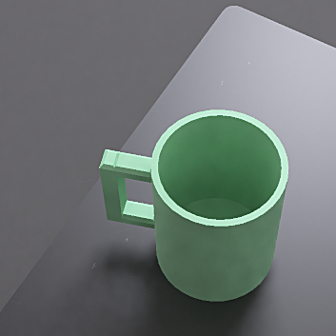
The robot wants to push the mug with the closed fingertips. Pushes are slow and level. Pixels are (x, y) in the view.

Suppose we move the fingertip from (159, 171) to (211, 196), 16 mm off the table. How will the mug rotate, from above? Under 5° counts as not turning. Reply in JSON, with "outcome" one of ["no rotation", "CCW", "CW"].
{"outcome": "CW"}
